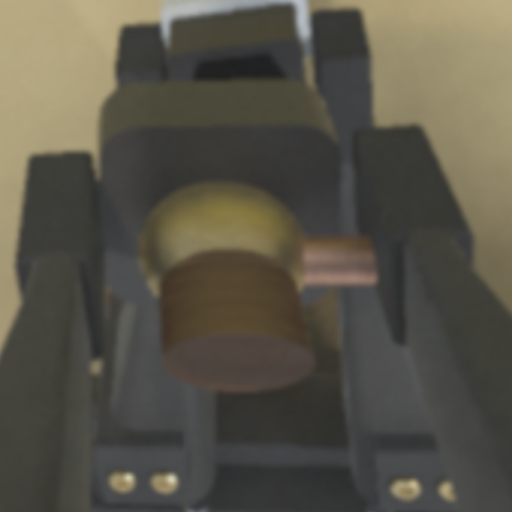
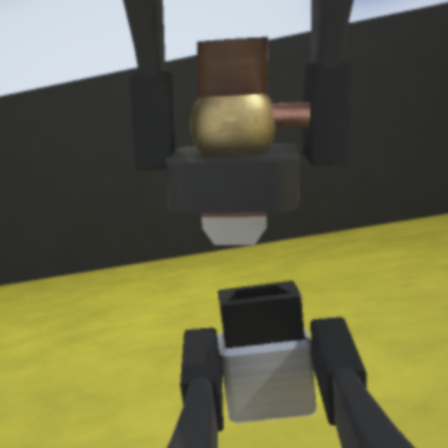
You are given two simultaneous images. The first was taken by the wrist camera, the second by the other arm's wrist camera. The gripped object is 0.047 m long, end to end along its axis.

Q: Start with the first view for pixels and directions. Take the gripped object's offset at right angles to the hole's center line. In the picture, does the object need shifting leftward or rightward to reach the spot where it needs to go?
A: It needs shifting rightward.
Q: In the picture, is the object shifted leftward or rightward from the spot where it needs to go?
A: It's shifted leftward.
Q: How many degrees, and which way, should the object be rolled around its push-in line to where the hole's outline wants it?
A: 10° counterclockwise.
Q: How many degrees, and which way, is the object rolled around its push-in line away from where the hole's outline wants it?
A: 10° clockwise.
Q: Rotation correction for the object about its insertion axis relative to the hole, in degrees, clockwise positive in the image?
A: -10
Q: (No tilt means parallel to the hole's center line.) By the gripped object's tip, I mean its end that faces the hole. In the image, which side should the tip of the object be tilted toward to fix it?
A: Right
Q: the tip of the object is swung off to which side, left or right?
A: left
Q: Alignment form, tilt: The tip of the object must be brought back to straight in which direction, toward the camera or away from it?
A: The tip must be brought back 2° toward the camera.
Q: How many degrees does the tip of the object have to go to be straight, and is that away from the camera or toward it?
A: 2°, toward the camera
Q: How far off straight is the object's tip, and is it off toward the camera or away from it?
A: 2°, away from the camera
